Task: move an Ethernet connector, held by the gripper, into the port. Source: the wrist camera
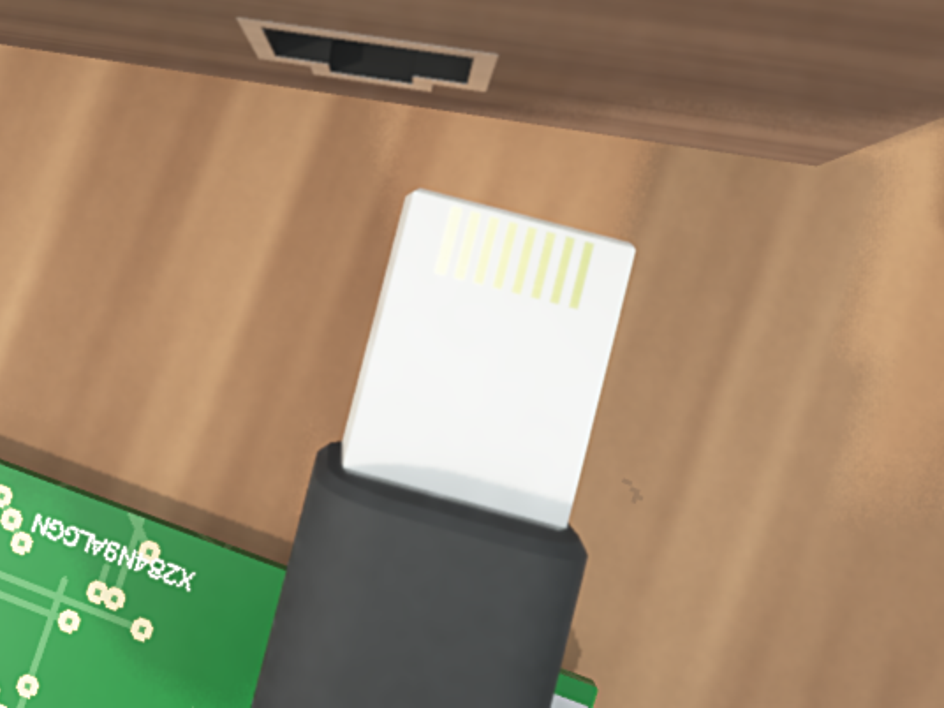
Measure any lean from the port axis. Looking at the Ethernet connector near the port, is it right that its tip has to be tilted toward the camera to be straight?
No
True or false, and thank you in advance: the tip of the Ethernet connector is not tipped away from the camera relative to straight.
True
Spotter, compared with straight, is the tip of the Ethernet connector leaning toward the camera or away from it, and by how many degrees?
Toward the camera, 3°
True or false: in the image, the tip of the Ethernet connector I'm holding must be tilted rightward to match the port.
False
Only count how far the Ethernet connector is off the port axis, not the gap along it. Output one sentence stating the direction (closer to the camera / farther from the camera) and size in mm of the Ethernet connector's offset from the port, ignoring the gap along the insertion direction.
The Ethernet connector is 2.1 mm closer to the camera.
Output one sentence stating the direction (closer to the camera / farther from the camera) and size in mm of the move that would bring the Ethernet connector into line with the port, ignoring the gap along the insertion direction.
Move it 2.1 mm farther from the camera.
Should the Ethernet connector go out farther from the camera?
Yes
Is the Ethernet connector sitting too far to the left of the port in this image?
No
